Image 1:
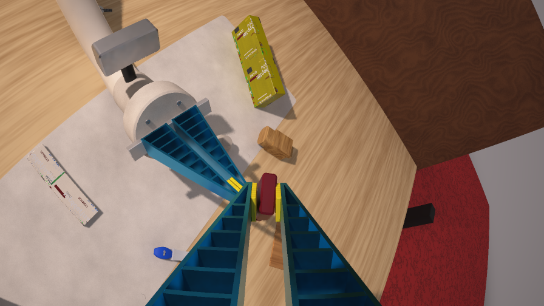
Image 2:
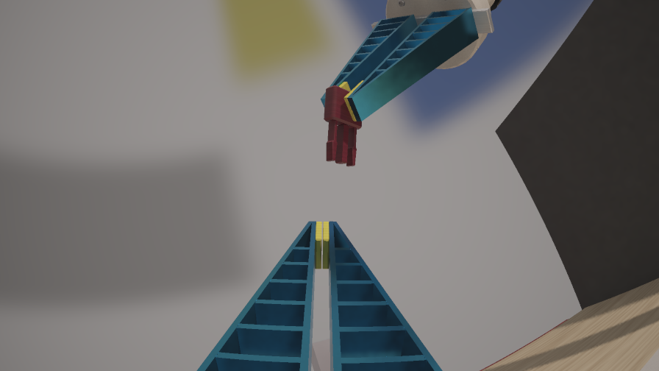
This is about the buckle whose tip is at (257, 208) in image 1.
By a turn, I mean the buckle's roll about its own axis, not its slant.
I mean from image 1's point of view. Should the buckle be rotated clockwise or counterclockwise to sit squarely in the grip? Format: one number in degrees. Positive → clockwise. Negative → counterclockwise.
-4.0
